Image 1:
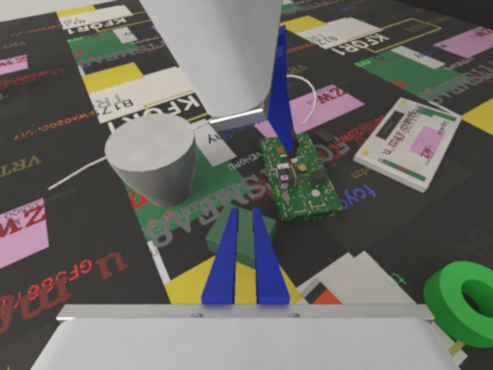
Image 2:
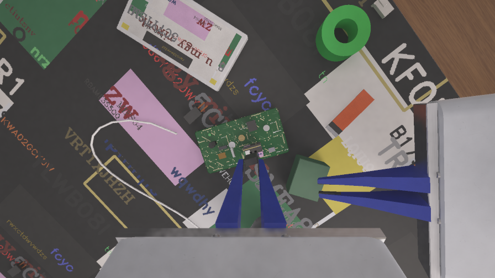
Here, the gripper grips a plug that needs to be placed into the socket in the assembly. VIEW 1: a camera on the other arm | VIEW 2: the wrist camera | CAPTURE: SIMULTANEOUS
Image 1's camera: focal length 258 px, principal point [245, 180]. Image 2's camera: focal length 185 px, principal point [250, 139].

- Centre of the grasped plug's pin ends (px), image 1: [288, 163]
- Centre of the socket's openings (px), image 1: [287, 170]
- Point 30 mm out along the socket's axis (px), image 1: [291, 144]
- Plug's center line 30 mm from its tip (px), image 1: [292, 135]
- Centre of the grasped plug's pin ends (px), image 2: [252, 153]
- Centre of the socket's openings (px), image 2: [253, 152]
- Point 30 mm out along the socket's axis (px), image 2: [251, 159]
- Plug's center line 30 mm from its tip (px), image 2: [250, 161]
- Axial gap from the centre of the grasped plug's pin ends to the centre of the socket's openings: 8.3 mm
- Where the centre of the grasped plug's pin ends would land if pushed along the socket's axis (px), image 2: [252, 152]
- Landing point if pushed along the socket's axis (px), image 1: [287, 170]
